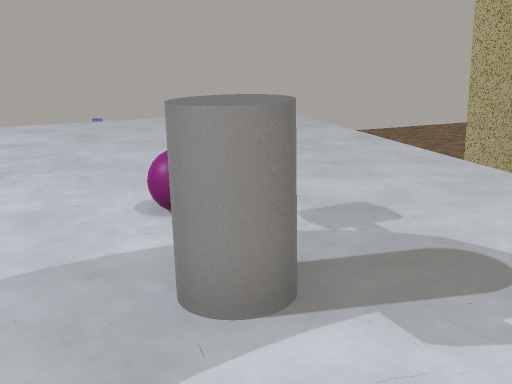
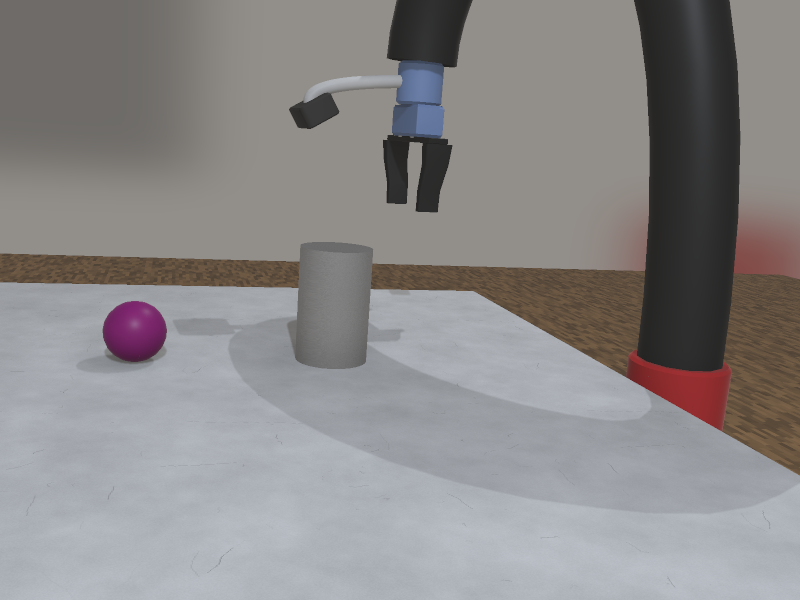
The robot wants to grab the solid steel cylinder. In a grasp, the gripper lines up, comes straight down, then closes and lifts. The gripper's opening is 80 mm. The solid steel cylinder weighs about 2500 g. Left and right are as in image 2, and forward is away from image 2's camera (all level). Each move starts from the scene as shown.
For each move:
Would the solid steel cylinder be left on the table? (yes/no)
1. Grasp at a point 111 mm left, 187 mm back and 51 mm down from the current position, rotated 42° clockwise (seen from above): yes
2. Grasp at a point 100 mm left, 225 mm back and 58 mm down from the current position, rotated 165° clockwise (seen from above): yes
